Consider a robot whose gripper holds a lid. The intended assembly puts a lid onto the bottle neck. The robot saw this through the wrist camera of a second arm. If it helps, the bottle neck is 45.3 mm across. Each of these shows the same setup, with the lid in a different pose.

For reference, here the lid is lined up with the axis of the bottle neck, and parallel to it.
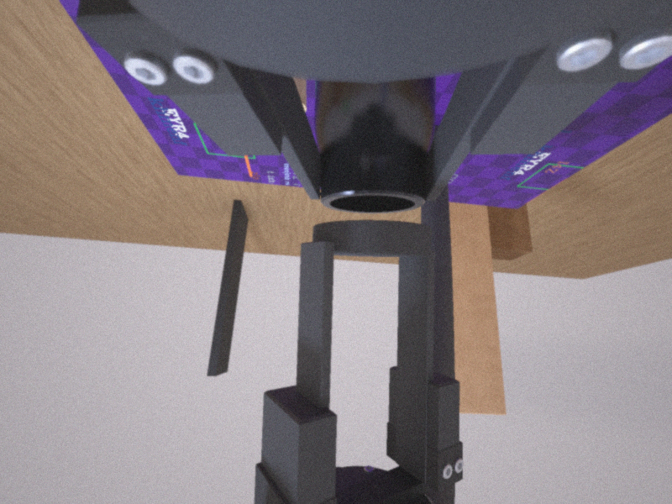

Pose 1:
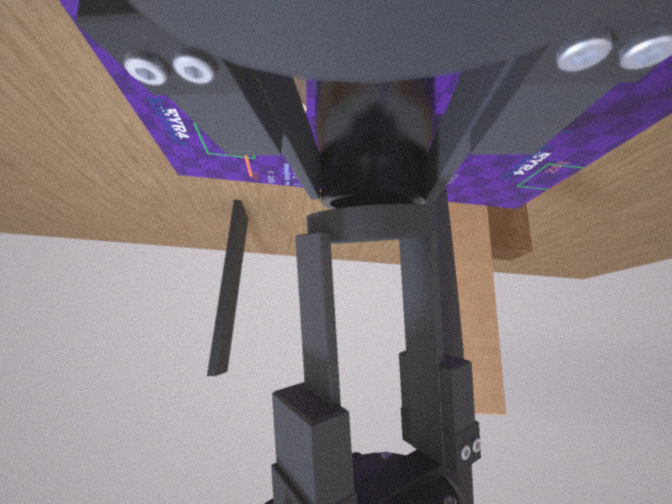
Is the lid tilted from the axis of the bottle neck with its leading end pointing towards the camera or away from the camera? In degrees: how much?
towards, 4 degrees

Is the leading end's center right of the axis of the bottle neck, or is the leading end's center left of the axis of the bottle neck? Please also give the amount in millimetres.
left, 1.6 mm
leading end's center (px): [367, 213]
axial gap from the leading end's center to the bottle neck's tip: 5.1 mm

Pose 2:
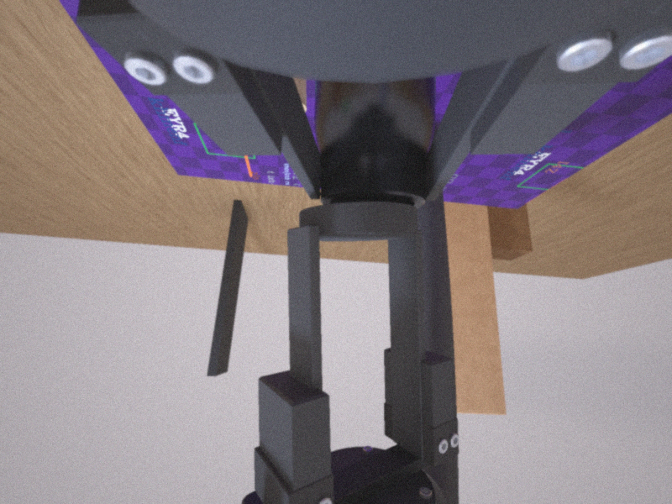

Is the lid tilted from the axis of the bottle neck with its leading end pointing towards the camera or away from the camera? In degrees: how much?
towards, 2 degrees

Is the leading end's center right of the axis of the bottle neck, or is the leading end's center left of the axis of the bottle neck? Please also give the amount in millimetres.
left, 6.2 mm
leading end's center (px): [357, 212]
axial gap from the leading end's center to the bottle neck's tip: 3.4 mm

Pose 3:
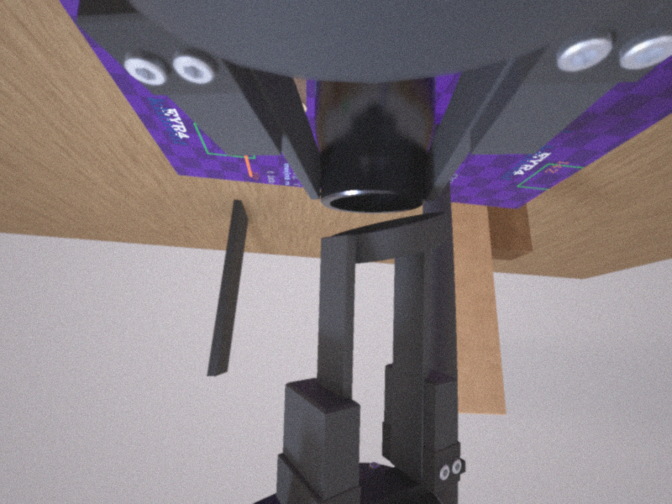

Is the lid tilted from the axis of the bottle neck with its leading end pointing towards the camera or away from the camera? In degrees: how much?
towards, 12 degrees

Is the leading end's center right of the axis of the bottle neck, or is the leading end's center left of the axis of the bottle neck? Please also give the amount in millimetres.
right, 6.4 mm
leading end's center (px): [385, 224]
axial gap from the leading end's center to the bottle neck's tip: 8.2 mm

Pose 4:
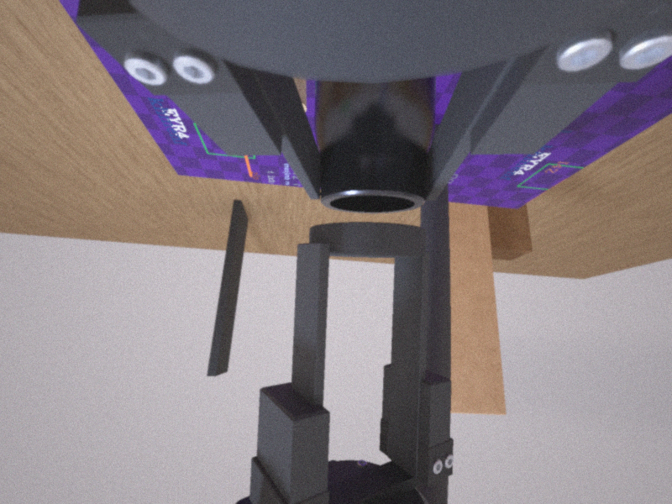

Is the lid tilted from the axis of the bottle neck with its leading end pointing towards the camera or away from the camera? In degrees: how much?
0 degrees

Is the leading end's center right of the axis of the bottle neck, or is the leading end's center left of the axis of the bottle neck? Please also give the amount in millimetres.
left, 1.9 mm
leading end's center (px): [366, 230]
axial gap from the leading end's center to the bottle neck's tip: 10.9 mm

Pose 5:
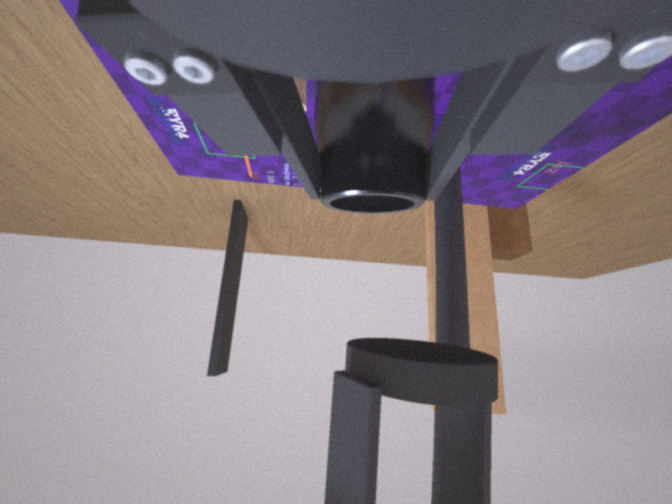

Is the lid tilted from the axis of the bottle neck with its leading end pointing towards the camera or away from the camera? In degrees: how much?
away, 5 degrees

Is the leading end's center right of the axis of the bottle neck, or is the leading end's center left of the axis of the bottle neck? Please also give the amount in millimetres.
right, 19.1 mm
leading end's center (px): [418, 348]
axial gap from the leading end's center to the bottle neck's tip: 56.1 mm

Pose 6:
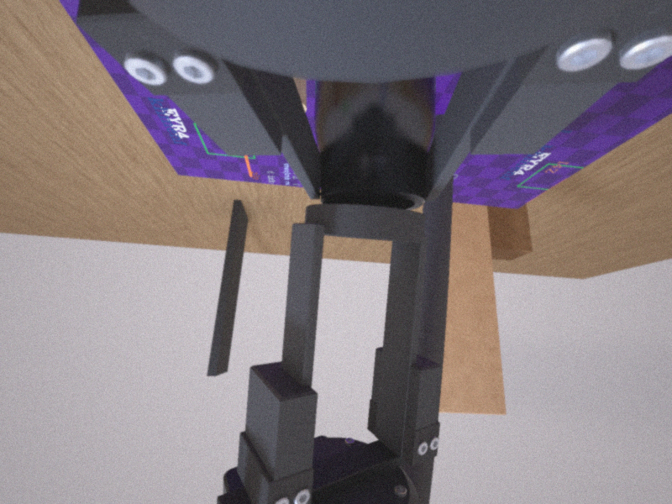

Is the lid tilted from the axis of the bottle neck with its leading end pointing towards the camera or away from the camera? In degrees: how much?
towards, 5 degrees

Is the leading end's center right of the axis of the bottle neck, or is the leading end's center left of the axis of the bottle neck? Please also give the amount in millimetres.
left, 2.9 mm
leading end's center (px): [364, 212]
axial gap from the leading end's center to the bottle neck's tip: 3.6 mm

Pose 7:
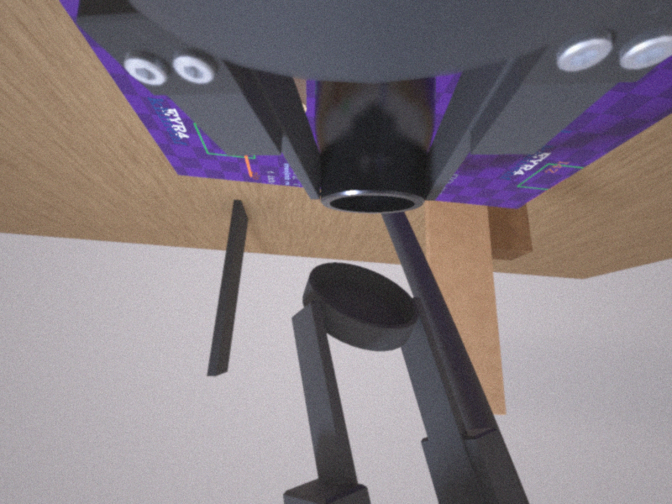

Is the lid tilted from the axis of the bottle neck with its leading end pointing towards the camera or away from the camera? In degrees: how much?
towards, 24 degrees

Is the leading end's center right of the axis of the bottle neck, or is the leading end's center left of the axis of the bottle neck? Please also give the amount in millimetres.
left, 2.2 mm
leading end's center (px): [364, 290]
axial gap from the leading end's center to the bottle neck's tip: 38.0 mm
